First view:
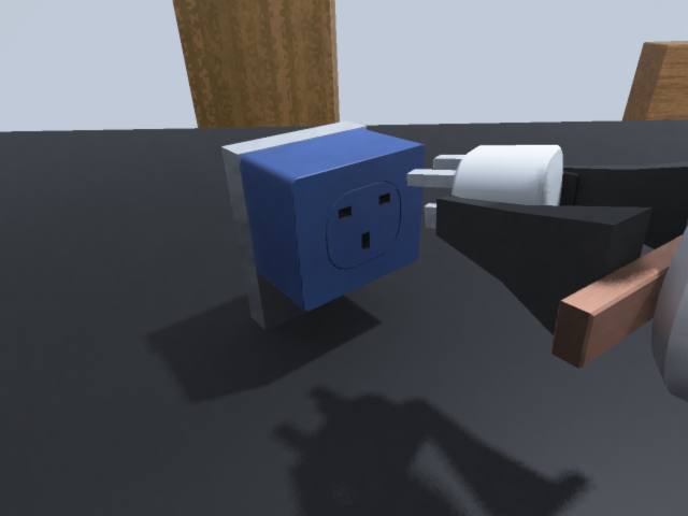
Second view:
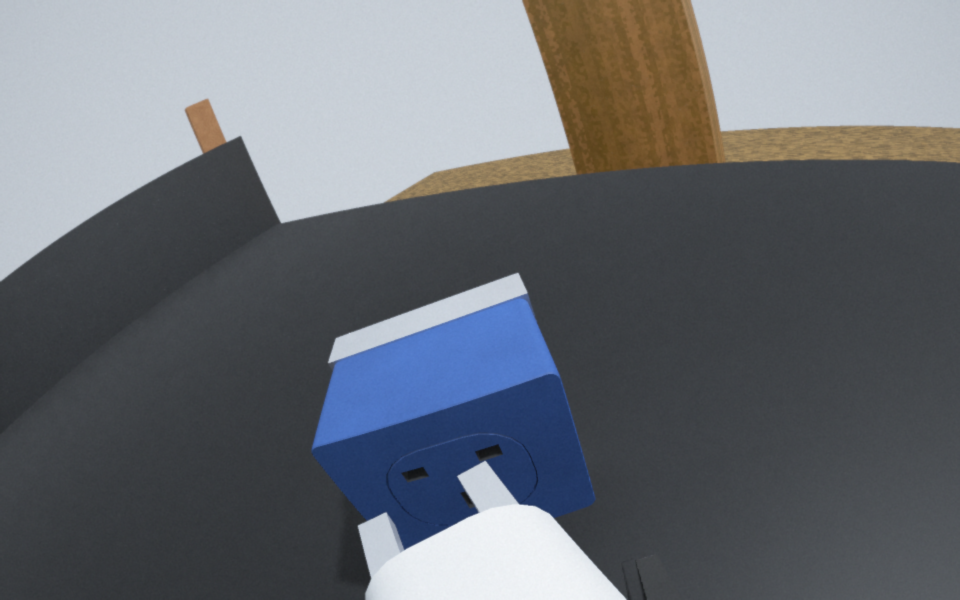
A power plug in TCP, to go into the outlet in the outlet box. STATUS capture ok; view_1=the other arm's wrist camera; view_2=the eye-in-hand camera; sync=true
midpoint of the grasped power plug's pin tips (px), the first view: (424, 195)
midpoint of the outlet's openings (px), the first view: (365, 226)
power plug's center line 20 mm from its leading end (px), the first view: (480, 198)
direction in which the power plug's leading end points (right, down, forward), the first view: [-0.83, -0.14, 0.55]
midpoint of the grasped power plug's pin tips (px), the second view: (443, 529)
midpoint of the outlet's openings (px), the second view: (463, 484)
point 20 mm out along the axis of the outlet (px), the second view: (469, 540)
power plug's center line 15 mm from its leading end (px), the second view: (468, 577)
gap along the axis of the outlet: 31.5 mm
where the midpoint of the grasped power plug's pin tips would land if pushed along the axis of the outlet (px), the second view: (438, 430)
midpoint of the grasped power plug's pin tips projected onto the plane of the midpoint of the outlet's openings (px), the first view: (367, 174)
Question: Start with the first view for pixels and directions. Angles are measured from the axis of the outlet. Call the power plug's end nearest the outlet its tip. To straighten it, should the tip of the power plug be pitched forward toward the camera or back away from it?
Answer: The tip should be pitched back away from the camera.
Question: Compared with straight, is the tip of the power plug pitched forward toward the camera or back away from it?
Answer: The tip is pitched forward toward the camera.
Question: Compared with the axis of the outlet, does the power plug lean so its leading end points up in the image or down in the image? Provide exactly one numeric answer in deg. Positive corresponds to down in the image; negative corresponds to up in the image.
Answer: 16
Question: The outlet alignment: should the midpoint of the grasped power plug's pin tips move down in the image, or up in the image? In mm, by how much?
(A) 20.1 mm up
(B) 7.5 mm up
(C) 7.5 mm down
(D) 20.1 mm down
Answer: D
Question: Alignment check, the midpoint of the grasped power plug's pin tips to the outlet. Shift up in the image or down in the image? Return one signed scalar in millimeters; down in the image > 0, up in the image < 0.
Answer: 20.1
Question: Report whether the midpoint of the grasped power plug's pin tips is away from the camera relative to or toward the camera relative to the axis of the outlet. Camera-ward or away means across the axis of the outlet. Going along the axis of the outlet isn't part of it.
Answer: toward
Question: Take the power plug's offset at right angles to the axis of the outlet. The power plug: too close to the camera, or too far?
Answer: Too close
